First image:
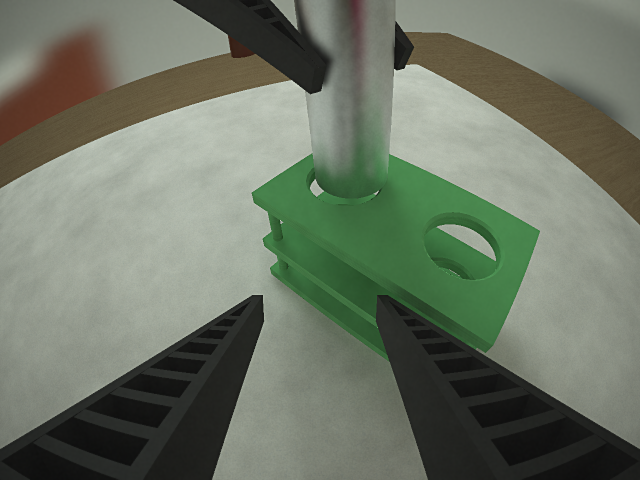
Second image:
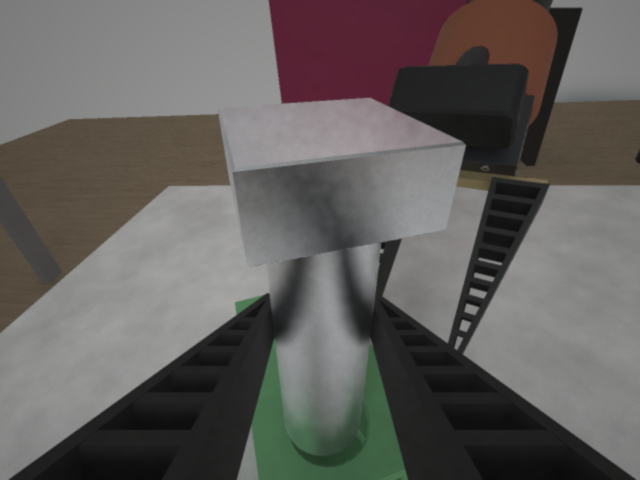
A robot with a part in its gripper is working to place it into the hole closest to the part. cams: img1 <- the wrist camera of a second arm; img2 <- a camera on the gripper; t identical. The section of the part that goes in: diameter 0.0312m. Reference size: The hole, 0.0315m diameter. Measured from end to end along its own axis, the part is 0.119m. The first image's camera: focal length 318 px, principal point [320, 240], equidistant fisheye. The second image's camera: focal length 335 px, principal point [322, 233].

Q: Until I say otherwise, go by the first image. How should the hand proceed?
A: Swing the part's top 3 degrees right and 3 degrees away from the camera, pivoting on its tip. Shift the part 3 mm left and 1 mm towards the camera. Then push it straight in.
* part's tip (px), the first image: [351, 177]
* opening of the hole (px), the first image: [344, 179]
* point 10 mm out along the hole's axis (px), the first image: [345, 160]
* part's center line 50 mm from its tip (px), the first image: [348, 68]
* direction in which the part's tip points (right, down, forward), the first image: [0.08, 0.63, 0.77]
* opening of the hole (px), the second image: [329, 420]
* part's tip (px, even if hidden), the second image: [322, 416]
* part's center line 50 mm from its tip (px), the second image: [322, 335]
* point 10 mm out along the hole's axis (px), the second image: [327, 407]
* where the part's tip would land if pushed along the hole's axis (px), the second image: [322, 417]
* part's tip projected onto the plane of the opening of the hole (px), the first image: [351, 179]
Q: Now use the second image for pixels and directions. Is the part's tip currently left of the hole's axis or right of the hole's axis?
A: left
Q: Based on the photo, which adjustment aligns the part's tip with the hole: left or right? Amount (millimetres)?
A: right, 3 mm
